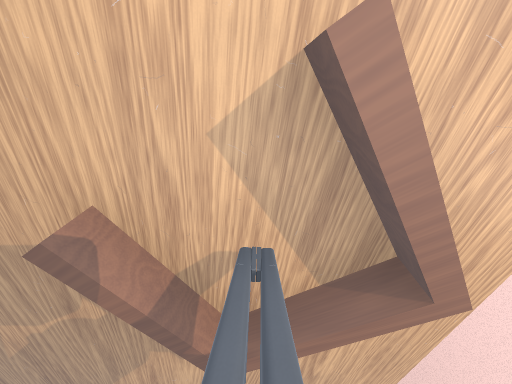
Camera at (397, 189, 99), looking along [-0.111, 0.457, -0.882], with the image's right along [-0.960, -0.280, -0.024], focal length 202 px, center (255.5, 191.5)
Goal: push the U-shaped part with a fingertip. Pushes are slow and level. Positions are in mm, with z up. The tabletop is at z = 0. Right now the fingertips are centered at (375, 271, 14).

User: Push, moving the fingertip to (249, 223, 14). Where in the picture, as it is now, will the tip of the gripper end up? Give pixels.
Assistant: (509, 242)

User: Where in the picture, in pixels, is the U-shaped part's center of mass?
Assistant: (278, 281)

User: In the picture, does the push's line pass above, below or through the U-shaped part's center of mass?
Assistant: Above it

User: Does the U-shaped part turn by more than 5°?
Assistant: Yes
